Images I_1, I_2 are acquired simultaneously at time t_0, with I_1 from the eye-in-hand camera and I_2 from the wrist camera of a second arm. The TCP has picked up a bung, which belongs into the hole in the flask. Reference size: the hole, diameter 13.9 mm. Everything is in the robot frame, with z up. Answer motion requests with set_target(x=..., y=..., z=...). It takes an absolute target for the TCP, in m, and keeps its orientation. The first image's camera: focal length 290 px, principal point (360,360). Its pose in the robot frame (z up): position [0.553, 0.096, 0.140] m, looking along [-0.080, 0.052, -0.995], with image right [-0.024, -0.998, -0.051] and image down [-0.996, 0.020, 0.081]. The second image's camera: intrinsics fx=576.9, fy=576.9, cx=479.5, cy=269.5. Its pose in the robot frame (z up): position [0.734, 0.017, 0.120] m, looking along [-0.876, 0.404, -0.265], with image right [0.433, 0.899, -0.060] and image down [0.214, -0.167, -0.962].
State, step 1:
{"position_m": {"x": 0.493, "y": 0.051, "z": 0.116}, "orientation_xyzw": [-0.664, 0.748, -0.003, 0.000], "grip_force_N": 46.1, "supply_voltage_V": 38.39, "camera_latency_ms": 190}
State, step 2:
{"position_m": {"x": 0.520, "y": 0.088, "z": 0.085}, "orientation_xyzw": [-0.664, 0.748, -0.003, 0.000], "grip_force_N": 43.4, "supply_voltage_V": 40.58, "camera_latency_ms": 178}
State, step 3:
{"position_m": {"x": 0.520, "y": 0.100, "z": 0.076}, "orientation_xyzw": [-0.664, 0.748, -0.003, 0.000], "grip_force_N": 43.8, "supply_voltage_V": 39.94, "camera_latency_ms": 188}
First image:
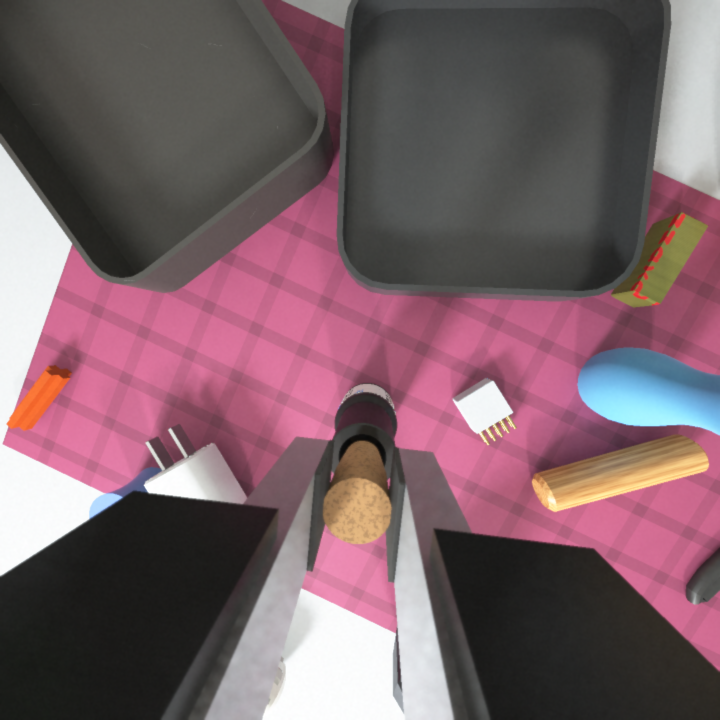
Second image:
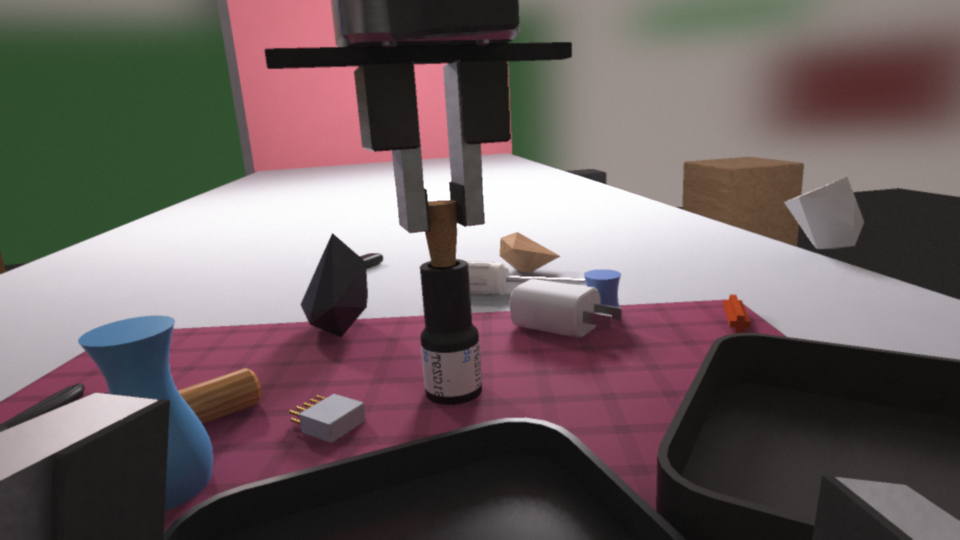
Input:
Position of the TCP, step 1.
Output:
{"x": 0.493, "y": 0.051, "z": 0.116}

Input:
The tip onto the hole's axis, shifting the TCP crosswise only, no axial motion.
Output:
set_target(x=0.520, y=0.100, z=0.076)
